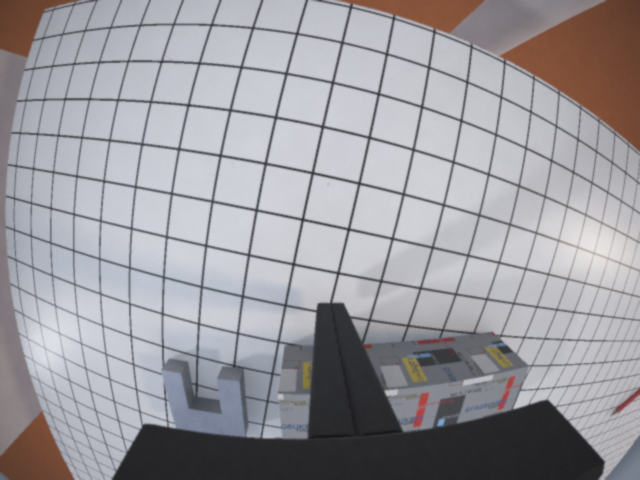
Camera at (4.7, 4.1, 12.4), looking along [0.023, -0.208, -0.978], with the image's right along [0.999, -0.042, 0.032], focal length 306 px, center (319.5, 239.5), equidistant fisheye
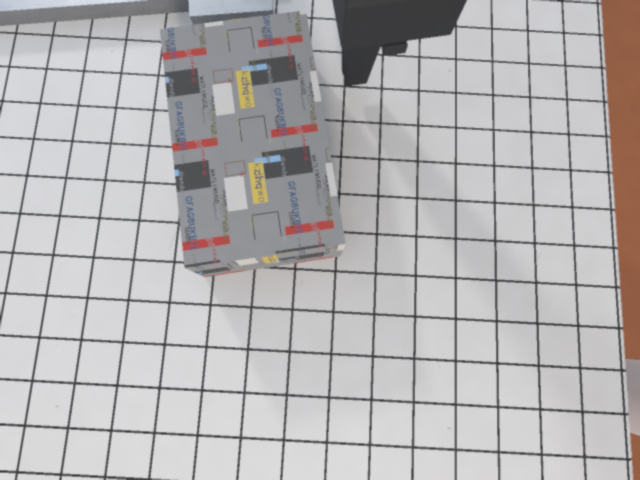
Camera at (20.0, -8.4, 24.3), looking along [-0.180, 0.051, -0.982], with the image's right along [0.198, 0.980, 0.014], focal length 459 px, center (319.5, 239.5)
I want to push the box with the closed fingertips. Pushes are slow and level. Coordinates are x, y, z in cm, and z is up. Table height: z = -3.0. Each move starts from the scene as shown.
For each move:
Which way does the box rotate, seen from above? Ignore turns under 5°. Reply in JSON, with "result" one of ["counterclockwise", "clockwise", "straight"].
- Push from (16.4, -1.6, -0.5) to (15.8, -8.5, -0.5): {"result": "clockwise"}
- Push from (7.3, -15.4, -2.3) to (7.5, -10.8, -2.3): {"result": "clockwise"}
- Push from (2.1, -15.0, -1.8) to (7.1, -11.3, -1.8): {"result": "clockwise"}
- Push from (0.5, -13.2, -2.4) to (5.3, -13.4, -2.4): {"result": "counterclockwise"}
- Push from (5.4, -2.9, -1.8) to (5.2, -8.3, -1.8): {"result": "counterclockwise"}
